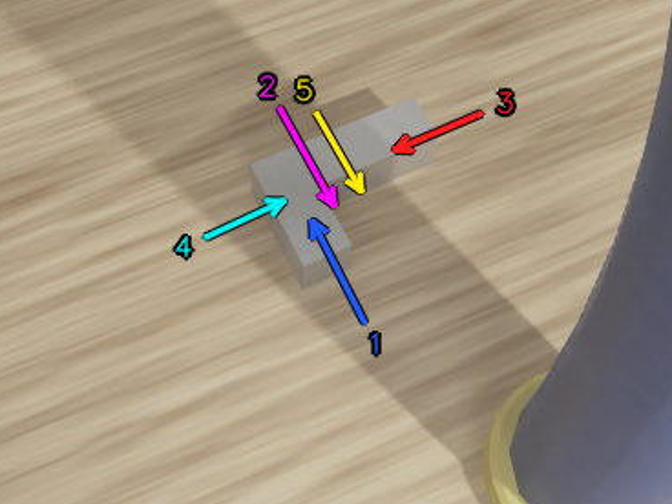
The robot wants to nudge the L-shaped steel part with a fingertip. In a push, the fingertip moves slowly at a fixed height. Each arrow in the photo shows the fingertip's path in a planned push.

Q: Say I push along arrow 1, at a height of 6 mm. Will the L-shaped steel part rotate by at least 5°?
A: Yes.
